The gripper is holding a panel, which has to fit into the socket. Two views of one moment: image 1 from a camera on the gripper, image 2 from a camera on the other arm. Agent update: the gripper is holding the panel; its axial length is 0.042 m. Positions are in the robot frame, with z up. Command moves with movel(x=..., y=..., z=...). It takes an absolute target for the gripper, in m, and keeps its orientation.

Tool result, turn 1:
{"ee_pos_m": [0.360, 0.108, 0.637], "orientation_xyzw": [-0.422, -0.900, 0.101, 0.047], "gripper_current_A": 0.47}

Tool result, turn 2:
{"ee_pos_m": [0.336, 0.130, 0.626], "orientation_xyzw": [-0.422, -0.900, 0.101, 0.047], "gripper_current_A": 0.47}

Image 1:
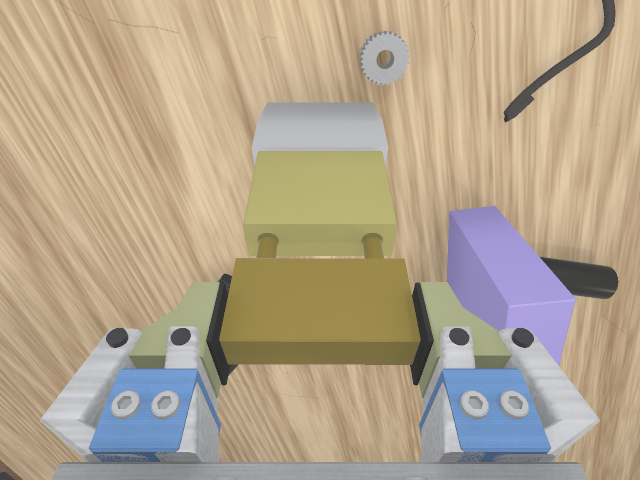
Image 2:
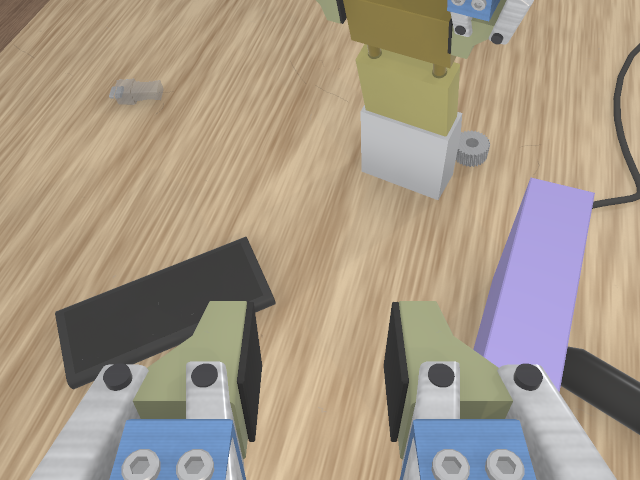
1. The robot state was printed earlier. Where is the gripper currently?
[0.336, 0.130, 0.626]

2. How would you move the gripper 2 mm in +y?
movel(x=0.336, y=0.132, z=0.626)

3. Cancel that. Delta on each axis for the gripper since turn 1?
[-0.024, 0.022, -0.011]

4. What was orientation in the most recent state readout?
[-0.422, -0.900, 0.101, 0.047]
